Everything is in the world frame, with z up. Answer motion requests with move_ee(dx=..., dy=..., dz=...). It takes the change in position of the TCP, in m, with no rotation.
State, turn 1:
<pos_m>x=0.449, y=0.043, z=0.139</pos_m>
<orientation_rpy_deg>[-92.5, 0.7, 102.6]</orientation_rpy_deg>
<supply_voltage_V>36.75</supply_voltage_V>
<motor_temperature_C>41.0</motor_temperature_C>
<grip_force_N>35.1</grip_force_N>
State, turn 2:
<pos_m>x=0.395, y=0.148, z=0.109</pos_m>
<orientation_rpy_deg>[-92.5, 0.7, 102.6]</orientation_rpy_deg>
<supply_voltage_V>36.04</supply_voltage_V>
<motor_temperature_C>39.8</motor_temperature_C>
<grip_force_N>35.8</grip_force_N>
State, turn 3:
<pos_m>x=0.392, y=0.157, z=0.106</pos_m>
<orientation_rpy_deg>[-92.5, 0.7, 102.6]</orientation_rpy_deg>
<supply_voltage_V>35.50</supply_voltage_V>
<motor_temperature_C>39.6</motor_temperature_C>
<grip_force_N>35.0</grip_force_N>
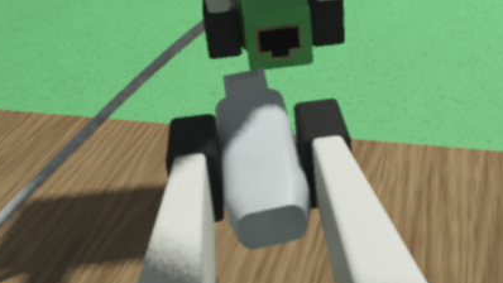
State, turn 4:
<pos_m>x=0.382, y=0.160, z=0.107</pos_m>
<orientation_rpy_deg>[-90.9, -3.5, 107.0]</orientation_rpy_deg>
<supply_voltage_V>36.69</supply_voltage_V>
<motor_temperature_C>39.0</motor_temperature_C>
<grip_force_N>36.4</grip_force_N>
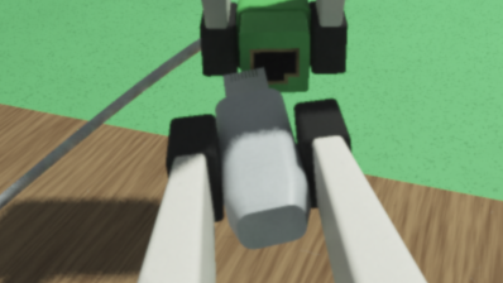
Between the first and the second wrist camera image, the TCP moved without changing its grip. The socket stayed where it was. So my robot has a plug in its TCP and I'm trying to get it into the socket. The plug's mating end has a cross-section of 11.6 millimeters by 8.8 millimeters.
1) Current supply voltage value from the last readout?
36.69 V
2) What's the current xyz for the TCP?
x=0.382, y=0.160, z=0.107
